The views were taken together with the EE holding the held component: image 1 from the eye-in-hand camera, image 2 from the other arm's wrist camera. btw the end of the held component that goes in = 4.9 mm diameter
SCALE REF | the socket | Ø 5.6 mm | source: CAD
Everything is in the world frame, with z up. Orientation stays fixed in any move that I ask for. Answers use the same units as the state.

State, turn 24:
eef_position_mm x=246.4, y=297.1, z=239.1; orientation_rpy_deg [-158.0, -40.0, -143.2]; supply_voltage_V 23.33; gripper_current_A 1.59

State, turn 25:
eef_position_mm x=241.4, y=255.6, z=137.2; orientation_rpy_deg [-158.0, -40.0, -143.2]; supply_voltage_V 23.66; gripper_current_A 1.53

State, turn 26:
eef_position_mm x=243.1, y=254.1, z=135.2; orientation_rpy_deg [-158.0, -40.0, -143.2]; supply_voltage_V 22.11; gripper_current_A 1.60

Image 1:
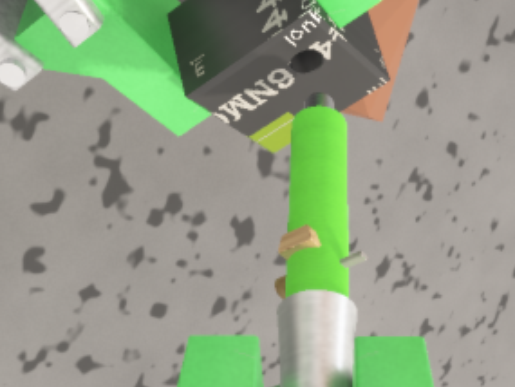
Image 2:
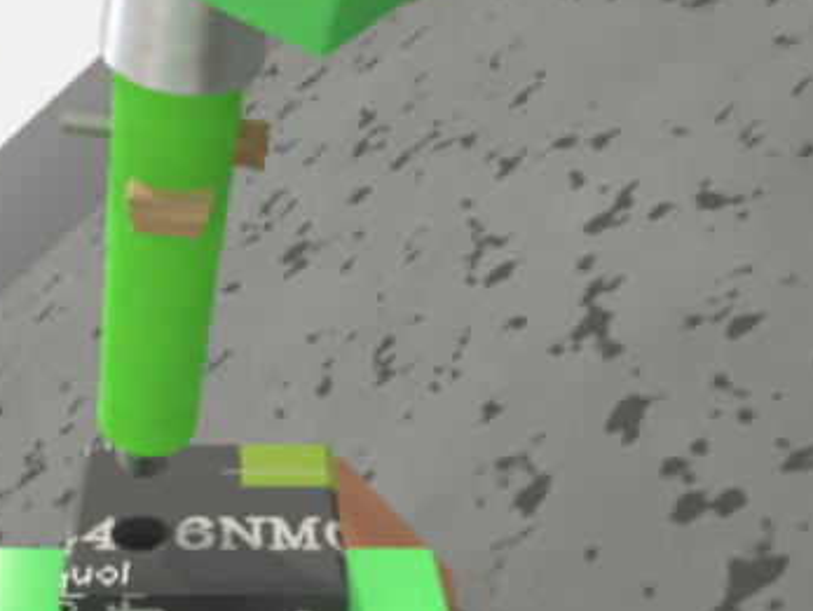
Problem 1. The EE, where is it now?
x=243.1, y=254.1, z=135.2
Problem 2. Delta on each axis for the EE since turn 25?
x=1.7, y=-1.5, z=-2.0
